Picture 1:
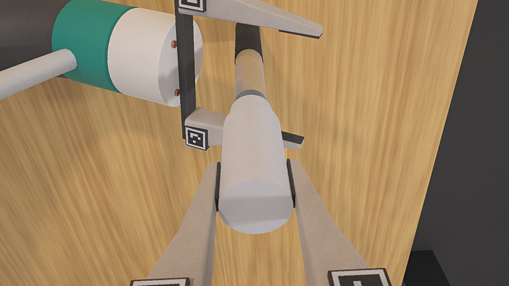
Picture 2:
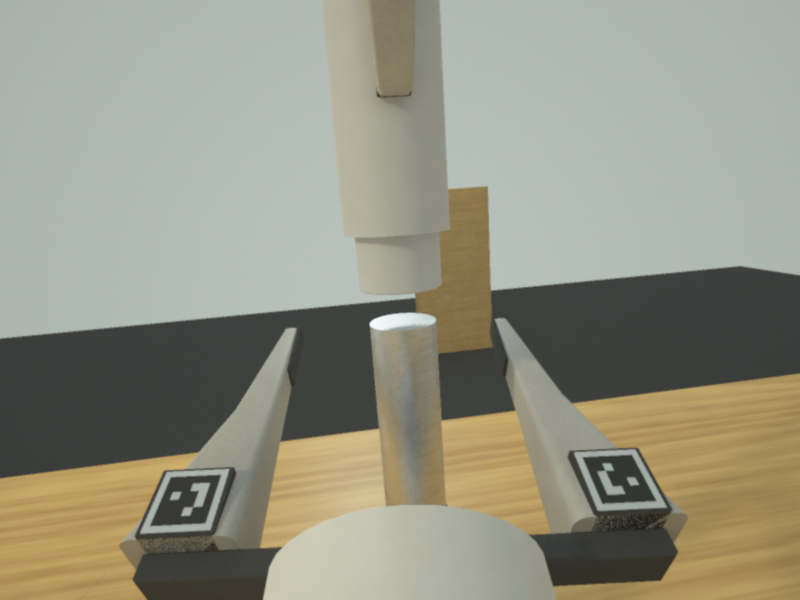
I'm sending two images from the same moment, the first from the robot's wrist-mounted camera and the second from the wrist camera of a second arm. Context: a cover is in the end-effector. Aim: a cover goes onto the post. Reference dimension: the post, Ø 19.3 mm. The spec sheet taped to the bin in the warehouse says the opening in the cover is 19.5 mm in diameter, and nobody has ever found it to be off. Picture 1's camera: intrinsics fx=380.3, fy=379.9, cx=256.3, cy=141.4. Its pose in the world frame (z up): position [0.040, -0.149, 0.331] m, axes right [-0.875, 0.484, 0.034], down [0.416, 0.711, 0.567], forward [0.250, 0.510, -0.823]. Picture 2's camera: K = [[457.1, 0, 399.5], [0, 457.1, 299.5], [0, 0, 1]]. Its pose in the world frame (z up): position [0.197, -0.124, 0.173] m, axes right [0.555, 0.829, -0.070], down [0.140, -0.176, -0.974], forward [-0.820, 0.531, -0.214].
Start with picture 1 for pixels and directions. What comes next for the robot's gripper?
It's lined up and straight, so push it straight on.
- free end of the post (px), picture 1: [250, 104]
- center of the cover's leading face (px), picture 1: [251, 113]
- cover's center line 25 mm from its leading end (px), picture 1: [252, 138]
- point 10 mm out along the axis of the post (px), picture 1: [251, 113]
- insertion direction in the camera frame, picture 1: [-0.03, -0.57, 0.82]
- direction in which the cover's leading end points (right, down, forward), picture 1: [-0.04, -0.57, 0.82]
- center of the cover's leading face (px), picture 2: [400, 286]
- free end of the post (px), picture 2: [402, 321]
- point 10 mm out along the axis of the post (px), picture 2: [400, 287]
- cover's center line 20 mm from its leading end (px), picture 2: [395, 216]
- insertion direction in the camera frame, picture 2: [0.07, 0.97, 0.21]
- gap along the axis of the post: 0.0103 m
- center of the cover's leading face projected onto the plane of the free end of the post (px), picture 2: [402, 321]
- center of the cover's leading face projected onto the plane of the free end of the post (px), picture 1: [250, 104]
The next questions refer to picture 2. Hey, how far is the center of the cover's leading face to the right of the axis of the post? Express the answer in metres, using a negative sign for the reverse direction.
0.0000
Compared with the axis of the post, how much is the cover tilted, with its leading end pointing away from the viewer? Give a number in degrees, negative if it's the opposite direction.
0
